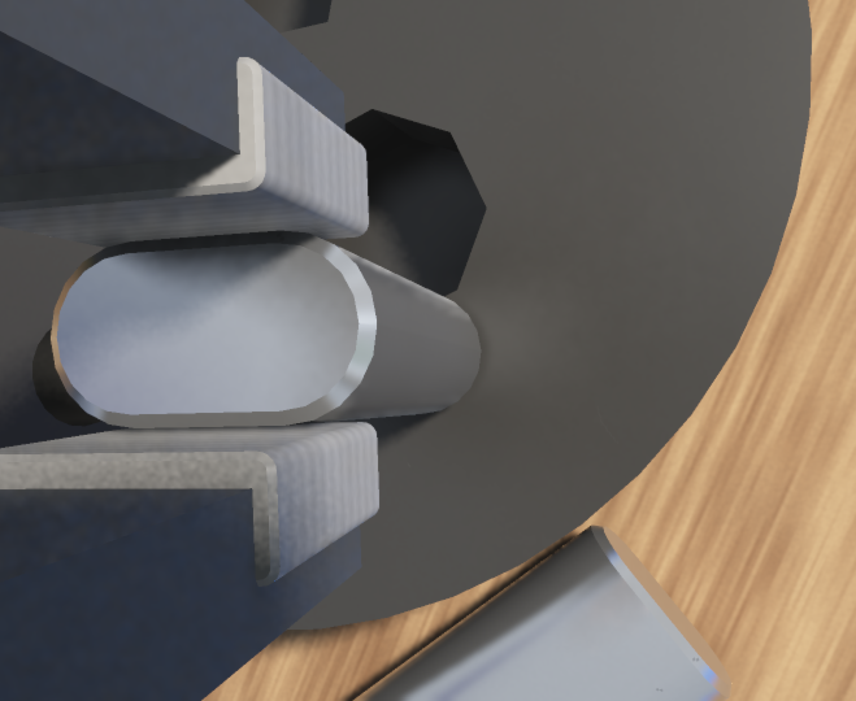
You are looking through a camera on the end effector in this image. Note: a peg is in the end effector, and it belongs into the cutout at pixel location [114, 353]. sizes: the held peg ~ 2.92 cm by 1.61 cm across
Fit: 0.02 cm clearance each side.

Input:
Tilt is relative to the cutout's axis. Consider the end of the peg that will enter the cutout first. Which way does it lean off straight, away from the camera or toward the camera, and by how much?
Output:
Away from the camera, 2.4°

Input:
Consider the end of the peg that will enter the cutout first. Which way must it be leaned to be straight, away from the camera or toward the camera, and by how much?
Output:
Toward the camera, 2.4°

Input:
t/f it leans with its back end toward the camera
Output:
true

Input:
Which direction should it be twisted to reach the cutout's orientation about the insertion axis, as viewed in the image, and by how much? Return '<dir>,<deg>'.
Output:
counterclockwise,22.7

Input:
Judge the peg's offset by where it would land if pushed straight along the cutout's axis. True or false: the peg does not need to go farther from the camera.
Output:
False

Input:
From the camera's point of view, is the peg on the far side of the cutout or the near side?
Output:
The near side

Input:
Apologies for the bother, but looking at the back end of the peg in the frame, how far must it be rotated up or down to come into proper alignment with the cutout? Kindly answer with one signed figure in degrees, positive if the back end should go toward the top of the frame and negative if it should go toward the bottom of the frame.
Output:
-1.9°

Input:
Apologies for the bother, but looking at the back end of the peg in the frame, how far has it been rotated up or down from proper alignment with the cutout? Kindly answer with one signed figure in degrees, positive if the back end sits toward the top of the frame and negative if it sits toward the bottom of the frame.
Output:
+1.9°

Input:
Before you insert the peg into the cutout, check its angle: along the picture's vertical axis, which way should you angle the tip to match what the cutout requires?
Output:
Up
